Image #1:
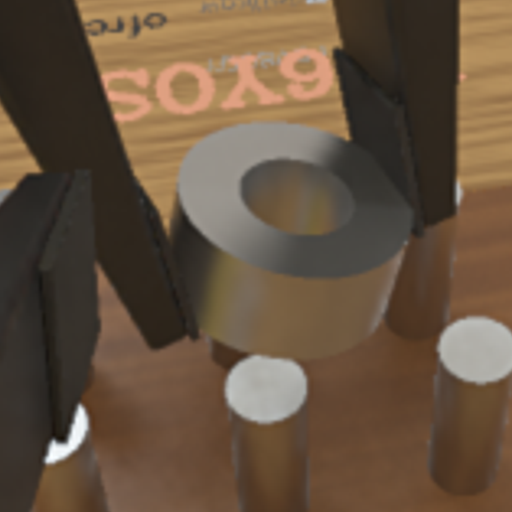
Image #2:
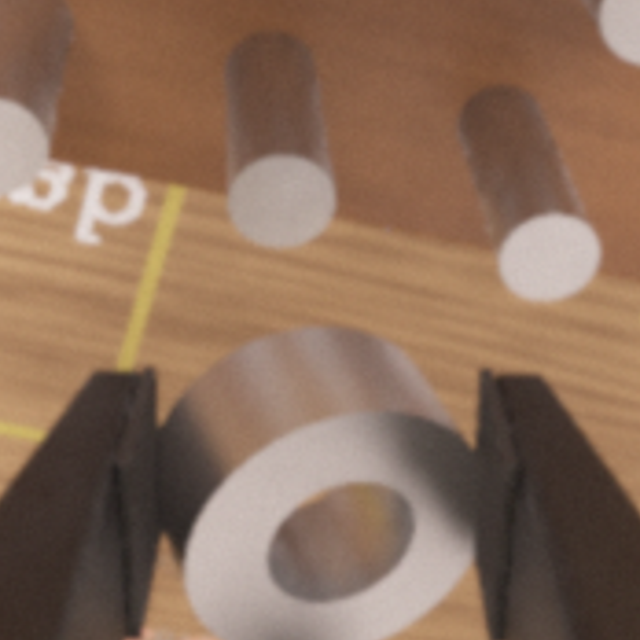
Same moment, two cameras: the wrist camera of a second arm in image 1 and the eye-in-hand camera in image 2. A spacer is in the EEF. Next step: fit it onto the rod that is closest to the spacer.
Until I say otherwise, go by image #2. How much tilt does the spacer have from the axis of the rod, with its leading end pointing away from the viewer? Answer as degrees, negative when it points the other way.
+1.5

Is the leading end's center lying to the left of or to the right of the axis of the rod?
Left

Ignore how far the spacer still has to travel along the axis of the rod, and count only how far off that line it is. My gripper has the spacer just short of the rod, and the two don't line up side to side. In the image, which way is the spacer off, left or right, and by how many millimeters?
Left, 1 mm

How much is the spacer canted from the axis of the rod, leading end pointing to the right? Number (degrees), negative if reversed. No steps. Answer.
-15.2

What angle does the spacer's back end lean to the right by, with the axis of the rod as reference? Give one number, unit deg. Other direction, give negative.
+15.2

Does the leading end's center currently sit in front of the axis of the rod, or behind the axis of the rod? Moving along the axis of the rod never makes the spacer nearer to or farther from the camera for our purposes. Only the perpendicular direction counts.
Behind

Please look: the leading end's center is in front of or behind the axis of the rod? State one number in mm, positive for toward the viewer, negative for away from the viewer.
-7
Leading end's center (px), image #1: (275, 278)
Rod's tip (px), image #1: (266, 387)
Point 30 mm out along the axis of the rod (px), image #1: (256, 250)
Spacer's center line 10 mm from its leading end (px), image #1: (291, 214)
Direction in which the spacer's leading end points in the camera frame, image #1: [-0.21, 0.74, 0.64]
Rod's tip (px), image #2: (281, 202)
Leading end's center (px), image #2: (293, 452)
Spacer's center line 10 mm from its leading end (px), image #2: (330, 522)
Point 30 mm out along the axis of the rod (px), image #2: (297, 378)
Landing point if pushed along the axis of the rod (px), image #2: (277, 255)
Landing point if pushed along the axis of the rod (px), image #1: (283, 424)
